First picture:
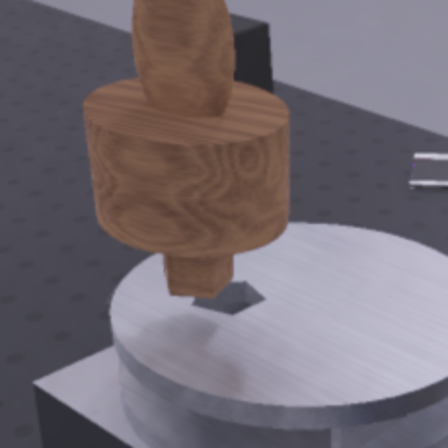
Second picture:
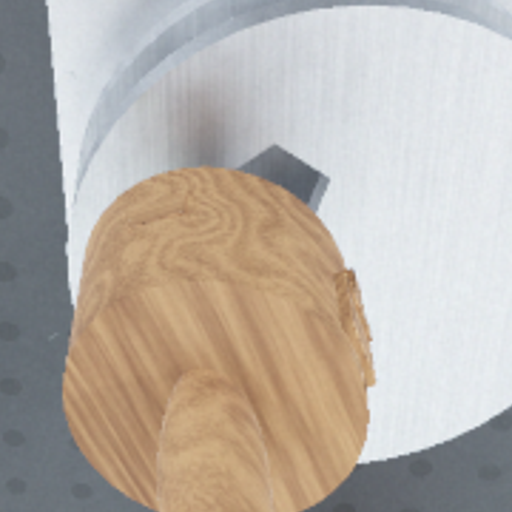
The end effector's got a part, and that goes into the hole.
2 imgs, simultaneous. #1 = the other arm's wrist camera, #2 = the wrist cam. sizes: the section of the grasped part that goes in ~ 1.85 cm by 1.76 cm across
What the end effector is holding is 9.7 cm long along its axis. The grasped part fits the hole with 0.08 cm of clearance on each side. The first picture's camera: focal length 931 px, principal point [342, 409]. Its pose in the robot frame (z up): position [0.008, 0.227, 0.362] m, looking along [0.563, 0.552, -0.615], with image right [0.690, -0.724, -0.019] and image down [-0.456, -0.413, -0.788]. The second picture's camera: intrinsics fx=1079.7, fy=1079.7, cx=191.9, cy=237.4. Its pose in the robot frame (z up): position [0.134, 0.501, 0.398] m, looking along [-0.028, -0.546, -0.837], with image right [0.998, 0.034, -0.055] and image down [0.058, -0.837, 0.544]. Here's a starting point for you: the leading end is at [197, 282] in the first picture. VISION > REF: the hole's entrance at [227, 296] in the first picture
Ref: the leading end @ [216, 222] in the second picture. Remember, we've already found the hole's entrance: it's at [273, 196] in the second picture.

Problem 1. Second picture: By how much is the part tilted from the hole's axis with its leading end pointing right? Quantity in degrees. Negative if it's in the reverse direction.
3
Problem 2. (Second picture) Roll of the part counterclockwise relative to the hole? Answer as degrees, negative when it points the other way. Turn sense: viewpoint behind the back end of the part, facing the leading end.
20
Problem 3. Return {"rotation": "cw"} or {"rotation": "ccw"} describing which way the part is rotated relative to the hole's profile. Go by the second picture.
{"rotation": "ccw"}
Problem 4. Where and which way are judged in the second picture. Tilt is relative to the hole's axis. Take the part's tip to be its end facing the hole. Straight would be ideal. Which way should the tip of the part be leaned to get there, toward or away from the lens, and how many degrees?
Away from the lens, 3°
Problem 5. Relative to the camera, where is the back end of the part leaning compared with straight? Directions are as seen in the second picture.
Away from the camera
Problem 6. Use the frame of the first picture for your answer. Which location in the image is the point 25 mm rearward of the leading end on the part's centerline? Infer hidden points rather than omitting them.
[191, 193]
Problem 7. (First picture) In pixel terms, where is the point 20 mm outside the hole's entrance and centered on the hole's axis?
[224, 228]
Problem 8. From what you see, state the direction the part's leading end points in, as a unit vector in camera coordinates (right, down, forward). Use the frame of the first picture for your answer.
[-0.05, 0.78, 0.62]
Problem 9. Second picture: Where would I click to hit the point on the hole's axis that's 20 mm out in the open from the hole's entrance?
[284, 258]
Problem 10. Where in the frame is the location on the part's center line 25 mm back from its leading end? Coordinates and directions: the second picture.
[216, 316]
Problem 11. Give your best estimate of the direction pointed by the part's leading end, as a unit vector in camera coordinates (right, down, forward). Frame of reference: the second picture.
[0.02, -0.59, 0.81]
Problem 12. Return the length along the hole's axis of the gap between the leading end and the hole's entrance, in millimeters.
8 mm
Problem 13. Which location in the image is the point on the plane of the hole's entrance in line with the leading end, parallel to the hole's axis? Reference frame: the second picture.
[214, 198]
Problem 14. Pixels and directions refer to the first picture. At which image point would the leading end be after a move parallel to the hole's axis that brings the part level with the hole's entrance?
[198, 310]
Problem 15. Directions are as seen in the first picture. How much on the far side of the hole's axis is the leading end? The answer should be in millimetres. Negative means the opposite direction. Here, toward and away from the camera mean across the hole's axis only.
-7
